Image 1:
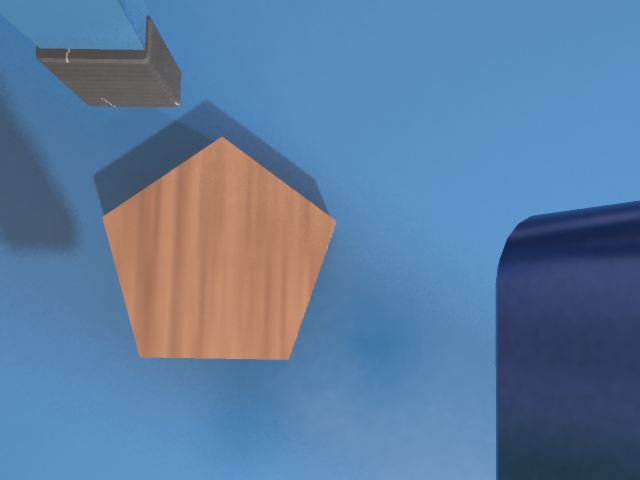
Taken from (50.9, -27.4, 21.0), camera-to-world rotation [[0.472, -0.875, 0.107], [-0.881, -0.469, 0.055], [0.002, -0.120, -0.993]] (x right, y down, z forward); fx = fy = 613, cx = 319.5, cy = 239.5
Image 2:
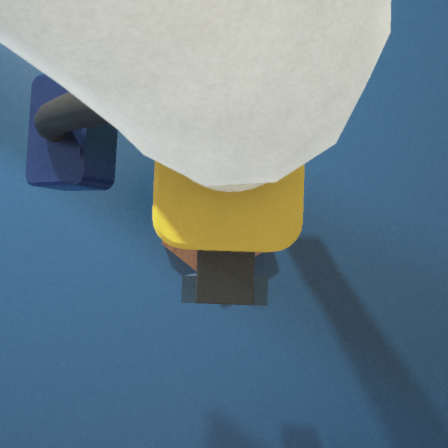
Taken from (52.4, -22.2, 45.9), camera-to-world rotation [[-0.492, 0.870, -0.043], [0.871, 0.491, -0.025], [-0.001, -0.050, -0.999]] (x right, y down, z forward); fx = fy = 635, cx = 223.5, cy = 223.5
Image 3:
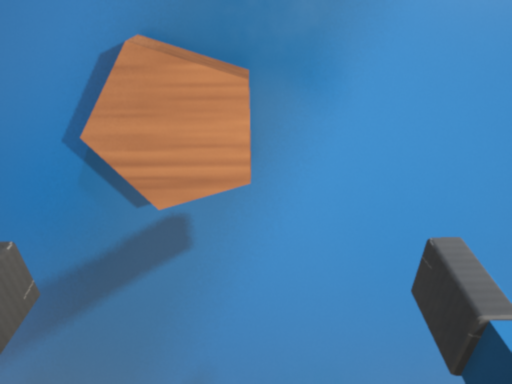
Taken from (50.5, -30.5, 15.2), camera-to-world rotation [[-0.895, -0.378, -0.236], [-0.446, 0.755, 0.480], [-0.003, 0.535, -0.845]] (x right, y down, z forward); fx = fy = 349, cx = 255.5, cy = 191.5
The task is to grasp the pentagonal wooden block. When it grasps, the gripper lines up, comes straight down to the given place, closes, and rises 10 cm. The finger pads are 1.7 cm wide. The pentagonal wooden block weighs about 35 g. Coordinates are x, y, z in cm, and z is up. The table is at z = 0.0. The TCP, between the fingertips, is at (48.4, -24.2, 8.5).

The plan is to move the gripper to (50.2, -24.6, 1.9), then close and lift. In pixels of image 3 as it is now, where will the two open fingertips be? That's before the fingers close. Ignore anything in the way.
(72, 130) and (323, 127)

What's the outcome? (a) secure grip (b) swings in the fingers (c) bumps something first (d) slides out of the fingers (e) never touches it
e

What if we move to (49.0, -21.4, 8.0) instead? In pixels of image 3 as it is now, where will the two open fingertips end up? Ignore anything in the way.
(3, 310) and (333, 308)

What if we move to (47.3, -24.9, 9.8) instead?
(51, 306) and (494, 303)
